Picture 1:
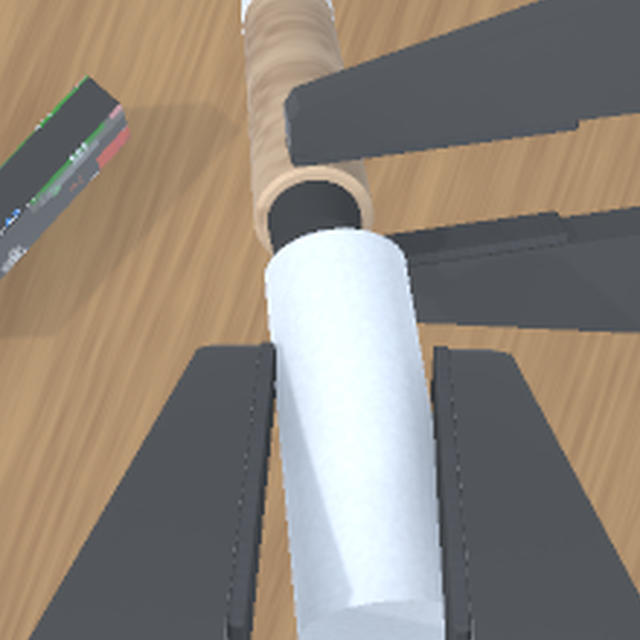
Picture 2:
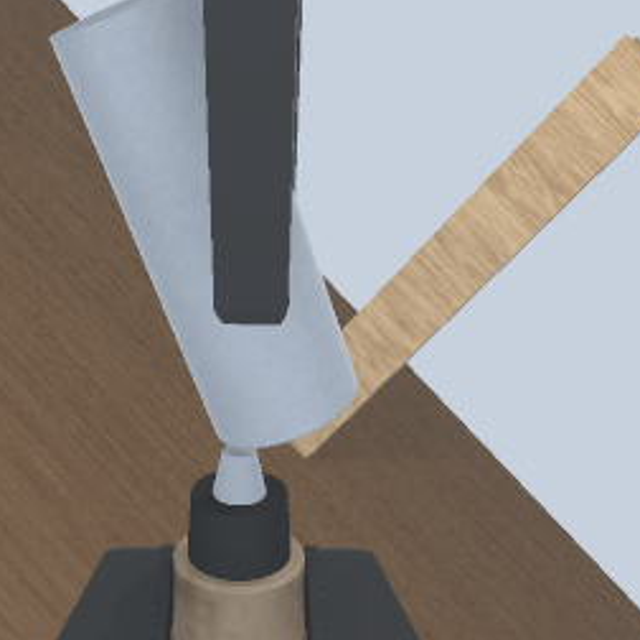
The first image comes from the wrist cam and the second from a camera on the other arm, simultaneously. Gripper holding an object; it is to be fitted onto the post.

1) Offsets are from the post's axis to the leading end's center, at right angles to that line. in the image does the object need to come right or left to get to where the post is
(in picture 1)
left
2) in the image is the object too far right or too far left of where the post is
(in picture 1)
too far right
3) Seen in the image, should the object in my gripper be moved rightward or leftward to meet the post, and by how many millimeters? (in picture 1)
Leftward, 1.7 mm
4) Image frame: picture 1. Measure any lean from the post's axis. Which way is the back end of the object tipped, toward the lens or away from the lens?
Away from the lens
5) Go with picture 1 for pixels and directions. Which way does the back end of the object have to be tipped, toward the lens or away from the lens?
Toward the lens
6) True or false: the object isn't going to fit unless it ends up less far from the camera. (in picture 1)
False
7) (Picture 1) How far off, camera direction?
4.9 mm too close to the camera.
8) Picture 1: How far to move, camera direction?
4.9 mm away from the camera.
